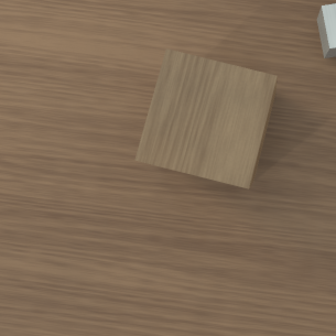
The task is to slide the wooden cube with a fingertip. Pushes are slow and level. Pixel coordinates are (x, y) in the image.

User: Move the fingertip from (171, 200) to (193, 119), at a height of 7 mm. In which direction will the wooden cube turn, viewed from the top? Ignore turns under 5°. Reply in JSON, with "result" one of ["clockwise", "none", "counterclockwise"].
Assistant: {"result": "clockwise"}
